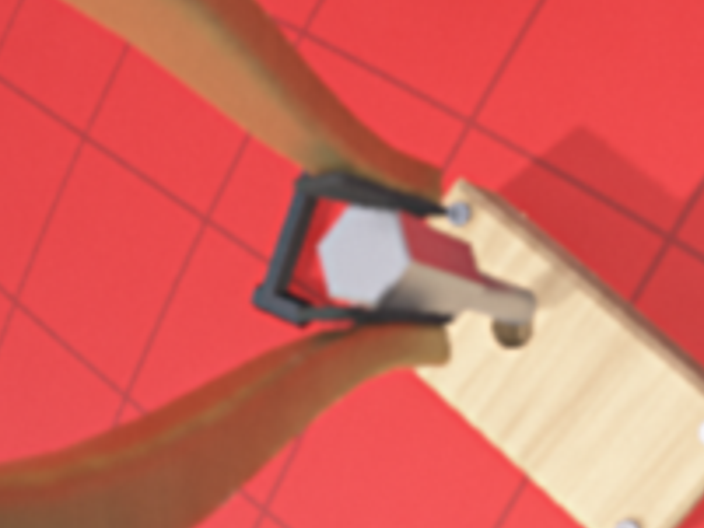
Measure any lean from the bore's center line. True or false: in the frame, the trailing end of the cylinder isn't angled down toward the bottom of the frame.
True
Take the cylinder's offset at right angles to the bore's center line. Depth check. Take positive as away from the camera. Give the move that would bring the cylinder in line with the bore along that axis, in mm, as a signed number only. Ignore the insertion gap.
+2.5
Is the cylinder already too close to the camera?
Yes
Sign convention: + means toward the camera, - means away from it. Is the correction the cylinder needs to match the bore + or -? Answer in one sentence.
The correction is -.
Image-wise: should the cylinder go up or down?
Down
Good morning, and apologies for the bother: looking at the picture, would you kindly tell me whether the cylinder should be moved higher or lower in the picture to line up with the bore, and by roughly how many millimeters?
Lower, by 4.1 mm
